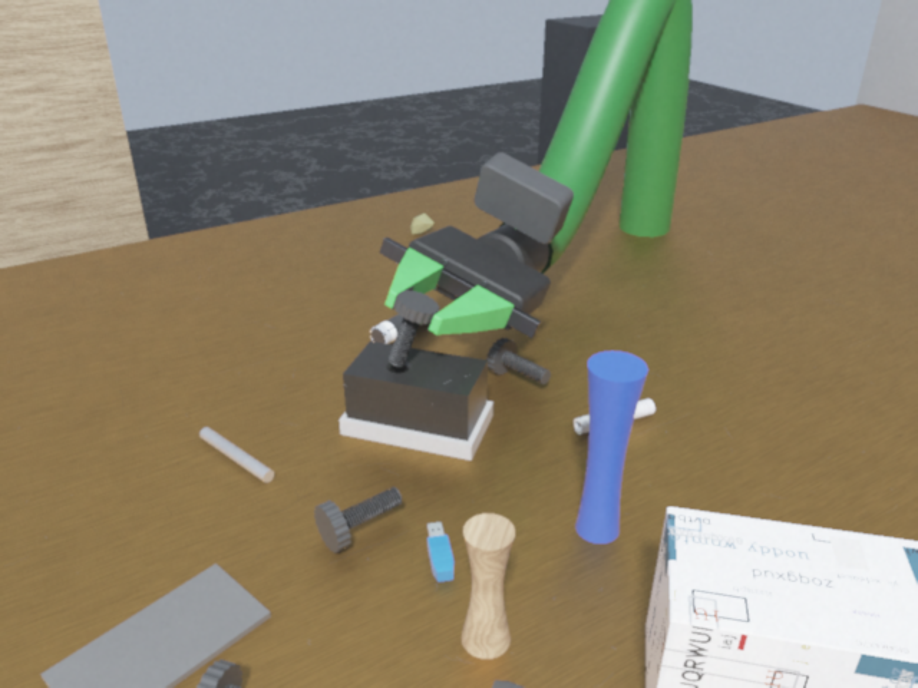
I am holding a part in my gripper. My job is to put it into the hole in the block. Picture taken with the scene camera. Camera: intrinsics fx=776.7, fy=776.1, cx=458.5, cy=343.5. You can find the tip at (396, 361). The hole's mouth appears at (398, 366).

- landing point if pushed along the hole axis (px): (396, 368)
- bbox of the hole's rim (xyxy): [389, 361, 408, 371]
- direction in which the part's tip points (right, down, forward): [-0.33, 0.82, 0.47]
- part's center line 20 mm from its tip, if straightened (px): (395, 336)
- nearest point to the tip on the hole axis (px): (398, 360)
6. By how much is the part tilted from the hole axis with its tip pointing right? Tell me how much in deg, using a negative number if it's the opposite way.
-19.2
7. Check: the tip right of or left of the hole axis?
left
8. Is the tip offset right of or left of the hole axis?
left
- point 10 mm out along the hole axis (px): (398, 354)
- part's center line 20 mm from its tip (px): (405, 337)
